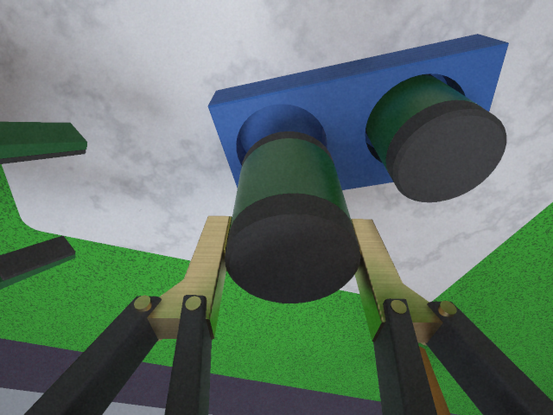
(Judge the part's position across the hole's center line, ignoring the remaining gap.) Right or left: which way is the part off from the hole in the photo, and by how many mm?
Right, 2.9 mm
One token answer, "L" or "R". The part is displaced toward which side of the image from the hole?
R
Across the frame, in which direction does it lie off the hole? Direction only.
right
